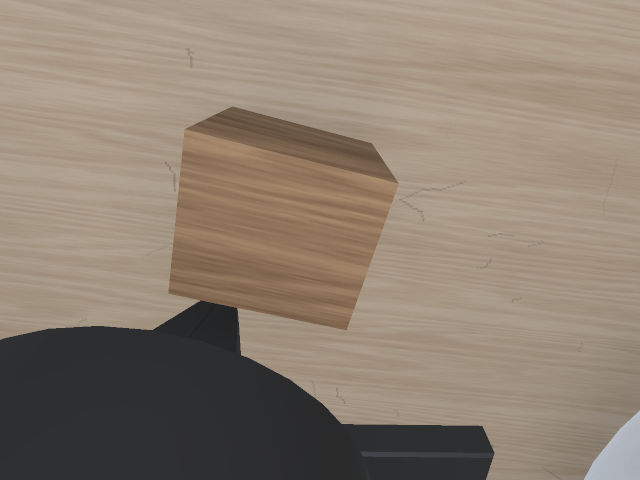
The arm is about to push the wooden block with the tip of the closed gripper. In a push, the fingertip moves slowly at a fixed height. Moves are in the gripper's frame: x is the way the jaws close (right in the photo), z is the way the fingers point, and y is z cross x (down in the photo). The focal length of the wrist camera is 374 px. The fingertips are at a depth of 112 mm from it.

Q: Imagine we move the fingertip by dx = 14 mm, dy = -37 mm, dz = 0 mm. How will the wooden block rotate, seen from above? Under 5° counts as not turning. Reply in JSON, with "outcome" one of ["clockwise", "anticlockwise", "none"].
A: {"outcome": "clockwise"}

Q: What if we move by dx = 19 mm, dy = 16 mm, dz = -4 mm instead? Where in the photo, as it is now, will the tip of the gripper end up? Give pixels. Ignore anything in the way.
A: (288, 360)
